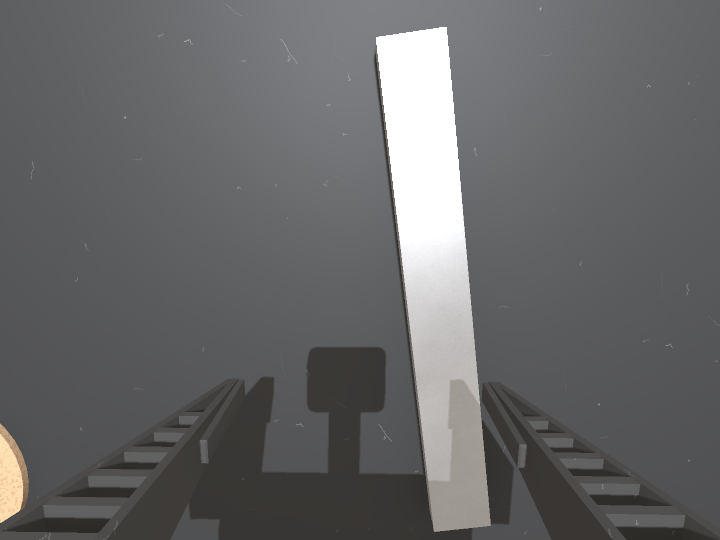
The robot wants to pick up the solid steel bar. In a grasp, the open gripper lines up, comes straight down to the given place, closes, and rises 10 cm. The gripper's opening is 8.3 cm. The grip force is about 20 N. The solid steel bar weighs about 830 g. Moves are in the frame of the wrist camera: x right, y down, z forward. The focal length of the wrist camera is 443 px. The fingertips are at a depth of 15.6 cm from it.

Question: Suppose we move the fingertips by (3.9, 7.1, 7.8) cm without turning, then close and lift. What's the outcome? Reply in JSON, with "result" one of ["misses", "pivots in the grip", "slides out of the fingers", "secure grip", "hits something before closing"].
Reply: {"result": "pivots in the grip"}
